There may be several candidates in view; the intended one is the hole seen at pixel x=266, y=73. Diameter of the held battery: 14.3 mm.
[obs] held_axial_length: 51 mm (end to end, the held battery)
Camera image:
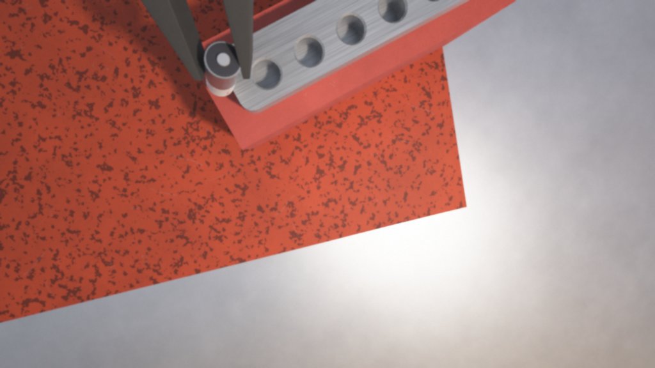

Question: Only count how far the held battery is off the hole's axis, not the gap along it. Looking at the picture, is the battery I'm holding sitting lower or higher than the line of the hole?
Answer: lower
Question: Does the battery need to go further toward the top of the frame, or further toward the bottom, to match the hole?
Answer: Further toward the top
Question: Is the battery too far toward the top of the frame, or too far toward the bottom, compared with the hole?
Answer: Too far toward the bottom
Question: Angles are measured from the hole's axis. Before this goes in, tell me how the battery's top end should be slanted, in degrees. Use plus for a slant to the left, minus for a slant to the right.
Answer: +12°
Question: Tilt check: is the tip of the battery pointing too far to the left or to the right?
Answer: left
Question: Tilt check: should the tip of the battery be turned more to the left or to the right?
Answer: right
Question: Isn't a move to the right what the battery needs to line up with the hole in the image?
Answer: Yes
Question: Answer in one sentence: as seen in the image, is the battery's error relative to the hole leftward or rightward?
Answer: Its error is leftward.
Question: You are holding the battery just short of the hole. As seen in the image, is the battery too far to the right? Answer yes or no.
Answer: No
